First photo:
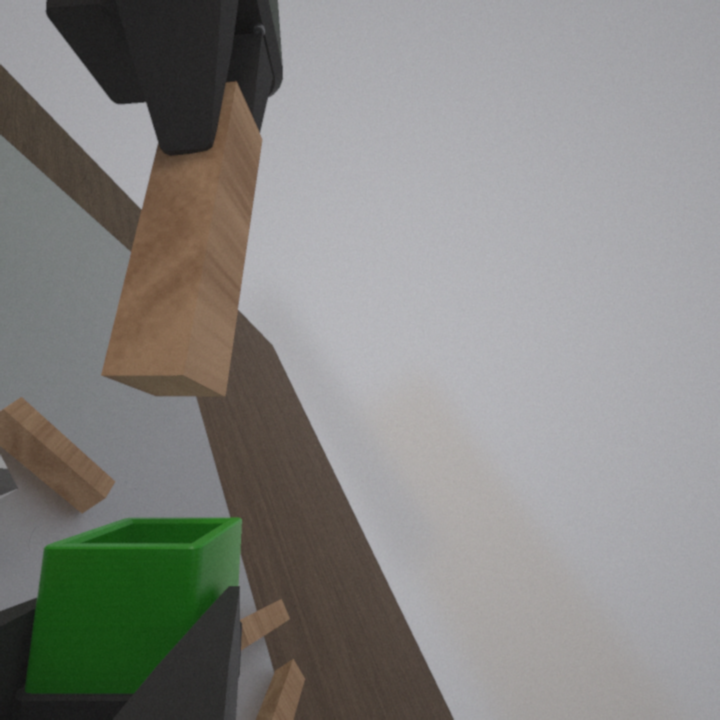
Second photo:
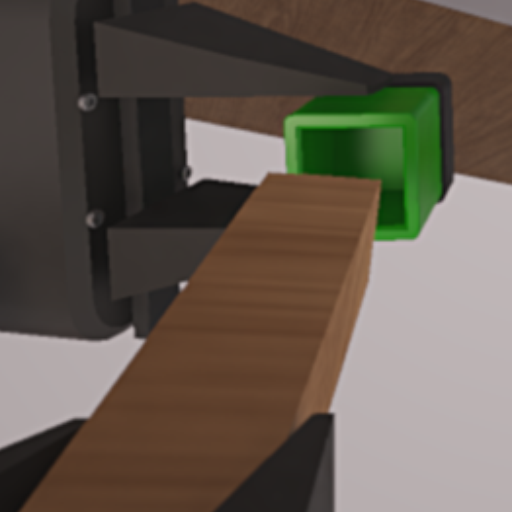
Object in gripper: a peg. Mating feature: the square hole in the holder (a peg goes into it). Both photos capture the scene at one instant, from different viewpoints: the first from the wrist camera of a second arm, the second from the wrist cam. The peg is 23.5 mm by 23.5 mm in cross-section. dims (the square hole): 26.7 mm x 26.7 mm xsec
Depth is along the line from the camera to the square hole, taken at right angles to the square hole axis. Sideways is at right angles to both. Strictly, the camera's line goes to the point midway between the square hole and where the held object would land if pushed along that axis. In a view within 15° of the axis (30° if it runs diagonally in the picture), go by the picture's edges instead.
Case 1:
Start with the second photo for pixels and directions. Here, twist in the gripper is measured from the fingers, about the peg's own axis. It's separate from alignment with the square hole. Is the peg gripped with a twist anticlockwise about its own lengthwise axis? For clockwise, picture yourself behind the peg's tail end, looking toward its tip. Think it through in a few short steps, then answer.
Across its tip, its midline runs from (262, 223) to (374, 231)
Square in the fingers, that would run from (262, 231) to (375, 223)
So it's rolled about 9° clockwise
Final answer: no
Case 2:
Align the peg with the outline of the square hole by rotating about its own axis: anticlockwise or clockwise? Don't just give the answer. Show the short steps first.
Across its tip, its midline runs from (262, 223) to (374, 231)
Matched to the square hole, that would run from (262, 231) to (375, 223)
So it's rolled about 9° clockwise
Final answer: anticlockwise
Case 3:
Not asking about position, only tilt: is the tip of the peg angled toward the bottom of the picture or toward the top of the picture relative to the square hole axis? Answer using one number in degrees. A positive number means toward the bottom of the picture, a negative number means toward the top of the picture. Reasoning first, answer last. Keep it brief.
Tip at (319, 227)
50 mm back along its center line: (250, 371)
If it were straight, that would be at (206, 361)
The difference has a component of 11.8 px toward the bottom of the picture
At about 6.08 px/mm, that's 11.8 / 6.08 = 1.9 mm
Its tail end leans asin(1.9 / 50) = 2° that way, so its tip points toward the top of the picture
Final answer: -2
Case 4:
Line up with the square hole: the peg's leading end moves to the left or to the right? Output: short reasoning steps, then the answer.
Tip at (319, 227), square hole at (352, 178)
Gap along the axis ≈ 37.4 mm
Pushed straight in, it lands at (369, 168)
Its miss has a component of 17.8 px to the right
Scale that way ≈ 3.81 px/mm
Offset = 17.8 / 3.81 = 4.7 mm
Final answer: left
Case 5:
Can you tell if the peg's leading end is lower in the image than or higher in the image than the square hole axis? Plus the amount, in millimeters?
higher, 2.7 mm
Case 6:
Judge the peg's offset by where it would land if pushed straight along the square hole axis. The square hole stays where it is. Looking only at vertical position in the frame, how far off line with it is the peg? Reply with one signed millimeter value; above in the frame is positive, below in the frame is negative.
+2.7 mm
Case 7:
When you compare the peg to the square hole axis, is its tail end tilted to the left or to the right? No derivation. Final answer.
right
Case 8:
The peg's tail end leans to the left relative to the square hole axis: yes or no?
no
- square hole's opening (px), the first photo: (157, 529)
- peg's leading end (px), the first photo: (167, 386)
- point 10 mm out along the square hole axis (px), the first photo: (161, 489)
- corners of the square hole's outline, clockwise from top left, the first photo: (69, 542), (133, 519), (226, 519), (188, 542)
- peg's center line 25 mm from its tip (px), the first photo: (183, 306)
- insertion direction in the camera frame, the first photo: [0.00, 0.98, -0.19]
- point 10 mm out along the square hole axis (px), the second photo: (339, 192)
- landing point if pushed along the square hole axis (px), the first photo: (155, 525)
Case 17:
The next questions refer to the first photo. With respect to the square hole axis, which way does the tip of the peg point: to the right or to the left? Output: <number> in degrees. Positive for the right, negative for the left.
-5
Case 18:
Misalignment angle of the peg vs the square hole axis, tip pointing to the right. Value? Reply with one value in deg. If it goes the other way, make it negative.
-5
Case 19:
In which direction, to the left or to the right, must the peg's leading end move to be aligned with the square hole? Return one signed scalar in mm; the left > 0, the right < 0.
-0.5
